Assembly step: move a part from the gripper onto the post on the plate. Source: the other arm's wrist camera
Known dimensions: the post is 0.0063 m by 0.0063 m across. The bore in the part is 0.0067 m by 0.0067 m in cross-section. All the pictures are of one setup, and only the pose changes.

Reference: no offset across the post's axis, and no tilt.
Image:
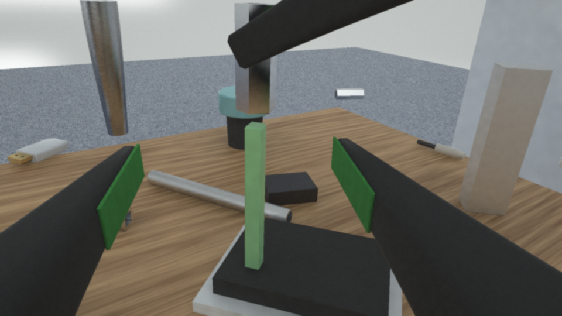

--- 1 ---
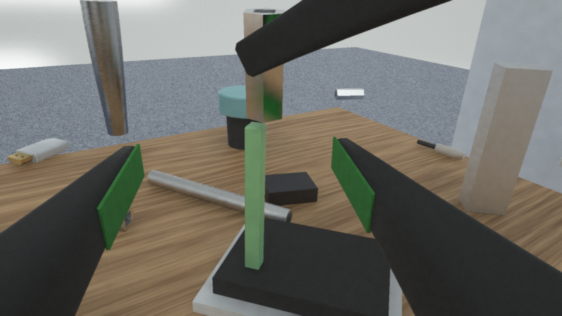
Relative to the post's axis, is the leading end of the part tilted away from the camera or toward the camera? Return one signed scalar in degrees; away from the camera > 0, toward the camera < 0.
5
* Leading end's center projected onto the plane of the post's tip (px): (264, 125)
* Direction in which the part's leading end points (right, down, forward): [-0.02, 0.87, 0.49]

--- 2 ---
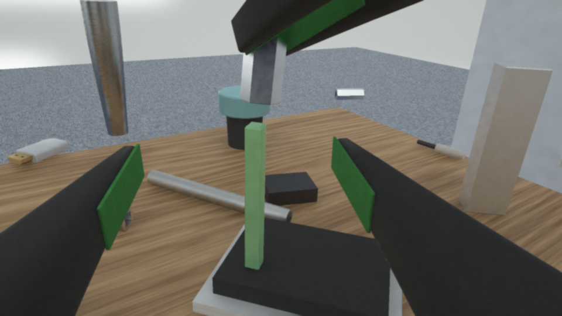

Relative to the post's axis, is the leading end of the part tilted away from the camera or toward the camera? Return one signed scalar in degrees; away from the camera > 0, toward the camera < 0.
-6
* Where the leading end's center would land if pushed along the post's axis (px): (259, 124)
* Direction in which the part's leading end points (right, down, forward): [-0.11, 0.95, 0.30]

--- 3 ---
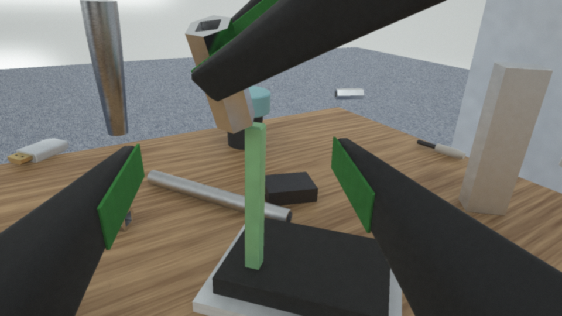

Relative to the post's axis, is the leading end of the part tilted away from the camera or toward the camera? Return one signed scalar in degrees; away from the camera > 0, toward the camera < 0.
18
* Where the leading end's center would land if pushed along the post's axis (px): (236, 127)
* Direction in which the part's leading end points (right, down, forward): [0.15, 0.72, 0.68]
